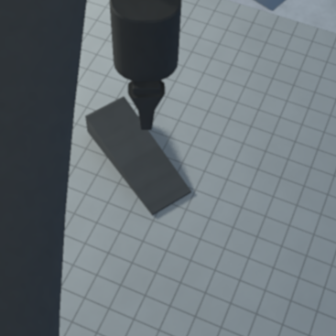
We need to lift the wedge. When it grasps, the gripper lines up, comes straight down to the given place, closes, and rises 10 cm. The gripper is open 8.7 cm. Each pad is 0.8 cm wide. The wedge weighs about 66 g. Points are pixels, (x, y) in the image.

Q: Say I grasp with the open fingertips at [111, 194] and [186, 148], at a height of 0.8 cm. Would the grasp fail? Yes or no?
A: No
